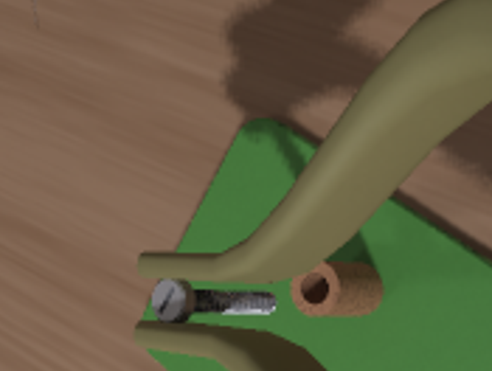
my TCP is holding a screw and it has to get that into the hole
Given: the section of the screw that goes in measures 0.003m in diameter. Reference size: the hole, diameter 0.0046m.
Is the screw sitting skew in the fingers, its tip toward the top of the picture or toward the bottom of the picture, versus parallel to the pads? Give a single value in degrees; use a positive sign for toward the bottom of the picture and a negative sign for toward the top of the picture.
0
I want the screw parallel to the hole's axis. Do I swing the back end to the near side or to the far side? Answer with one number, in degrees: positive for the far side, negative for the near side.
-6
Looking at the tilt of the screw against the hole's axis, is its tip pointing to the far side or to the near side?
Near side
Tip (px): (268, 302)
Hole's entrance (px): (314, 288)
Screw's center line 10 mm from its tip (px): (219, 301)
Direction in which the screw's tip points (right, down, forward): [0.69, 0.06, 0.72]
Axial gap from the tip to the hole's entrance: 12 mm
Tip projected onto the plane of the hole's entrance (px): (314, 302)
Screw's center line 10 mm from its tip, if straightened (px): (226, 302)
